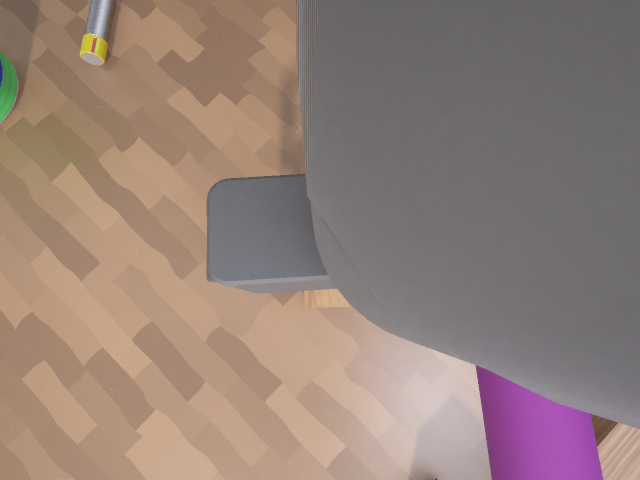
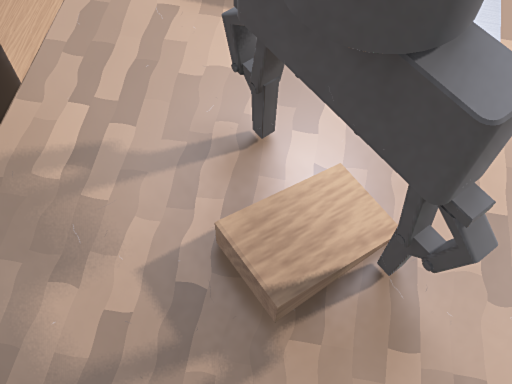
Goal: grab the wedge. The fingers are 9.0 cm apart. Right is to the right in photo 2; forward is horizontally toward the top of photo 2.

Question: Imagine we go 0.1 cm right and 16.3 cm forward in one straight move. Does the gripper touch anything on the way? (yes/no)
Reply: yes
